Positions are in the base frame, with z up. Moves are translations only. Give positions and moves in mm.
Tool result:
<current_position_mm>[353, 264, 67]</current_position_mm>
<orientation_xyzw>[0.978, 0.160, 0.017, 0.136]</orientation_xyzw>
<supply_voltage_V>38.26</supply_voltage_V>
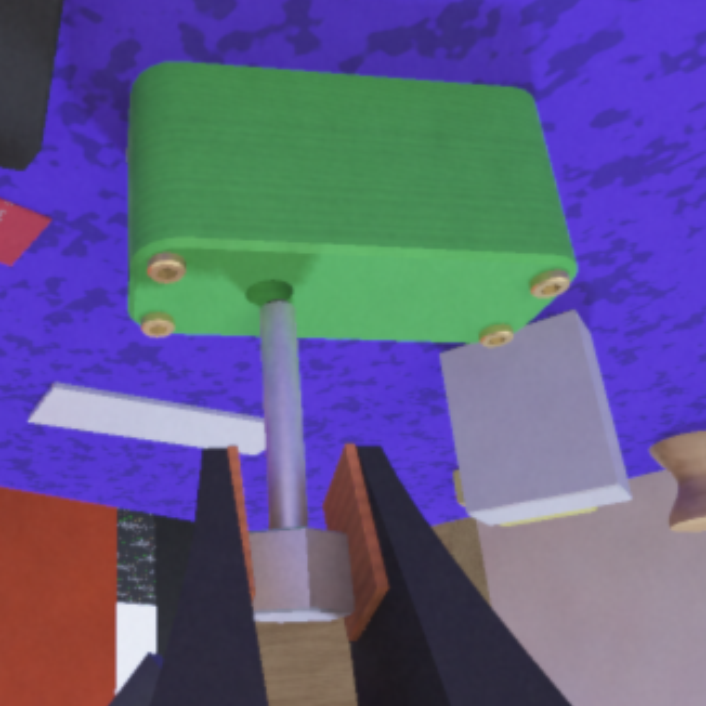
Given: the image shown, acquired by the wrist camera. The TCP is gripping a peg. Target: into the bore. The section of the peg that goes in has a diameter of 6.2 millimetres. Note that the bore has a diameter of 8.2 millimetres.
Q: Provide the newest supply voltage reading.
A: 38.26 V
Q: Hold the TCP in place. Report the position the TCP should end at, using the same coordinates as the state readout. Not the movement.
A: [353, 264, 67]
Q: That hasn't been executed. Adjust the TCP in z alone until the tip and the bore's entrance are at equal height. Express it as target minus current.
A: [0, 0, 0]
